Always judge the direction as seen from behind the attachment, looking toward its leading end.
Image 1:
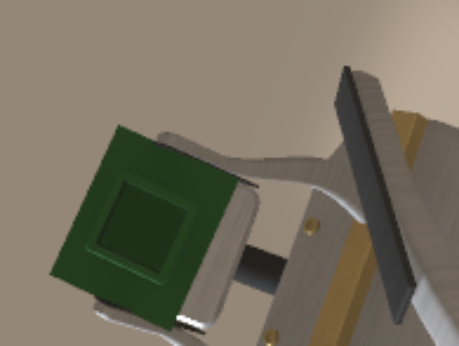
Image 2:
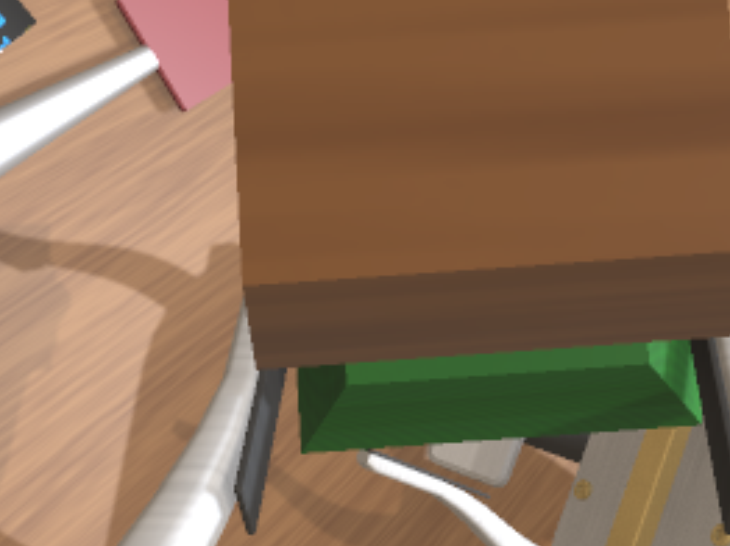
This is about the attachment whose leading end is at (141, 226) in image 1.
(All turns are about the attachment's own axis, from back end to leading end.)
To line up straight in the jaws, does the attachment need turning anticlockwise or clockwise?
Clockwise
